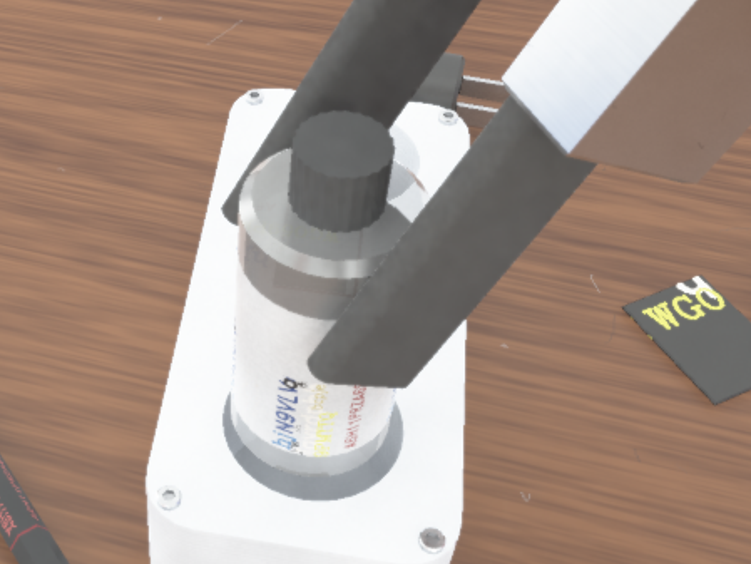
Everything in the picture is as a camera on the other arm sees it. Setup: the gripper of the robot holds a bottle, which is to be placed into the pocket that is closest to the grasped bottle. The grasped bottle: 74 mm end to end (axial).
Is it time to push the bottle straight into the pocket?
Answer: Yes. It's lined up and straight, so slide it straight in.
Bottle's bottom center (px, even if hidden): [308, 414]
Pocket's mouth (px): [312, 422]
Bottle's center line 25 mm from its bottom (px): [318, 338]
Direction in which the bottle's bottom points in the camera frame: [0.03, 0.68, 0.73]
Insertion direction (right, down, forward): [0.03, 0.68, 0.73]
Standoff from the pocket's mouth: 1.3 mm
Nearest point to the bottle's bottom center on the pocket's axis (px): [312, 418]
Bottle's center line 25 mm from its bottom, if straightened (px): [318, 337]
